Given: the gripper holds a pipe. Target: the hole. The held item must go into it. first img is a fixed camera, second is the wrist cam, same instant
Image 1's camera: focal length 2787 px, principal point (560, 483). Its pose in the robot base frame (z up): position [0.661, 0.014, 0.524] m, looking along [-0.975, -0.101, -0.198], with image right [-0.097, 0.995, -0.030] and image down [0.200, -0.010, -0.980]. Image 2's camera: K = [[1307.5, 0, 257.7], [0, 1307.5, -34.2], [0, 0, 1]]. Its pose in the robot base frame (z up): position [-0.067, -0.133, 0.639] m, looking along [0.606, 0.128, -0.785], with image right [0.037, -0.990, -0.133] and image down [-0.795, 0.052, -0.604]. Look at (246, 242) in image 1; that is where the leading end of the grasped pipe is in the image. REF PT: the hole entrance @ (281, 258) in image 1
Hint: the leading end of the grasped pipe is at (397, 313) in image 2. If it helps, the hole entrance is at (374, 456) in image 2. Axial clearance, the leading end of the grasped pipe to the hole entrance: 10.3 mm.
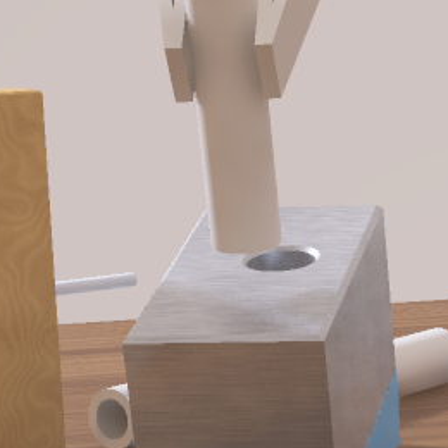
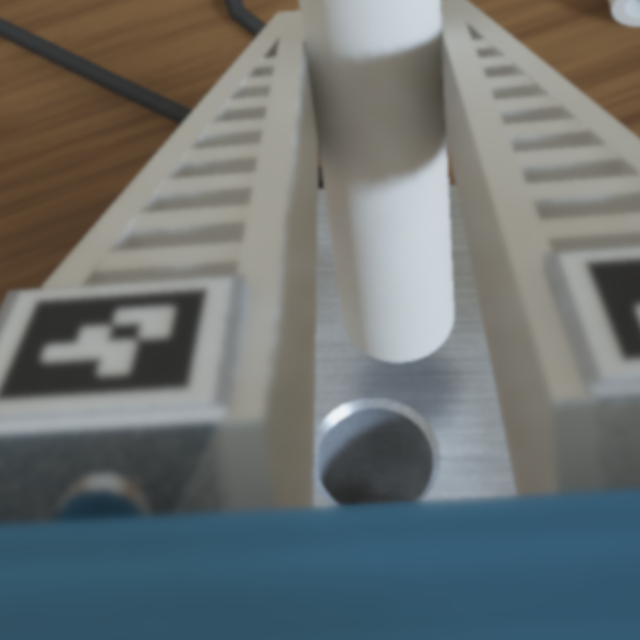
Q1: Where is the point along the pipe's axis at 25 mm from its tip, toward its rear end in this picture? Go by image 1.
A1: (236, 141)

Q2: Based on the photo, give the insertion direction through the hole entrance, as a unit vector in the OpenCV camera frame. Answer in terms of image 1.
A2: [0.05, 0.91, 0.41]

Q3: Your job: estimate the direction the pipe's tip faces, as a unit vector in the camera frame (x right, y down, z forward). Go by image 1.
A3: [0.05, 0.91, 0.41]

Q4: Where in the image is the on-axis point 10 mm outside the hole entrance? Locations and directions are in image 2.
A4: (369, 418)

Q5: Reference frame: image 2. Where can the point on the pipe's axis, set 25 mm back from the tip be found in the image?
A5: (387, 204)

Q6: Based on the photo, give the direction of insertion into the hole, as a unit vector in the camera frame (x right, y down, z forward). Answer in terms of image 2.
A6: [0.12, 0.77, 0.63]

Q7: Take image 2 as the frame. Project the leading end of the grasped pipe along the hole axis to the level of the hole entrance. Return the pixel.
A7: (401, 353)

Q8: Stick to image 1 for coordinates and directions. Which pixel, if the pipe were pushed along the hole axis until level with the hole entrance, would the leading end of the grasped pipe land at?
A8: (251, 283)

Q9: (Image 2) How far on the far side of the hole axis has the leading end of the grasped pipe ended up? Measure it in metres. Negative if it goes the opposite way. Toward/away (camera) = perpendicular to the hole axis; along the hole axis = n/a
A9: +0.0168

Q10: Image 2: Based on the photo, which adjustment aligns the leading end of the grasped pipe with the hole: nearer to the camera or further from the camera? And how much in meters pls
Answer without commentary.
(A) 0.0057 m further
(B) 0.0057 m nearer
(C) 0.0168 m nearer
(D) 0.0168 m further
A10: C

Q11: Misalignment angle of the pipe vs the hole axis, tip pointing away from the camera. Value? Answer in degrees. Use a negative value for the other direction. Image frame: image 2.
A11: 0

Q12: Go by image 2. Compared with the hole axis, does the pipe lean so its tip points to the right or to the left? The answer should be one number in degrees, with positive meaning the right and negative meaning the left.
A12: 0

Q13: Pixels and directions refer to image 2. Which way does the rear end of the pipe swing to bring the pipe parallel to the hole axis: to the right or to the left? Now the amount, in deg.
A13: 0°

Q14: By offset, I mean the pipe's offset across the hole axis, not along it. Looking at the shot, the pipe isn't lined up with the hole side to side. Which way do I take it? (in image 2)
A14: Left

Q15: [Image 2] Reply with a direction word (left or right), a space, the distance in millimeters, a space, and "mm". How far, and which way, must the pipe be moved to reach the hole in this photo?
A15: left 5.6 mm

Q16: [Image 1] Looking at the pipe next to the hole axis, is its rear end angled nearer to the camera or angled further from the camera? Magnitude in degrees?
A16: 0°
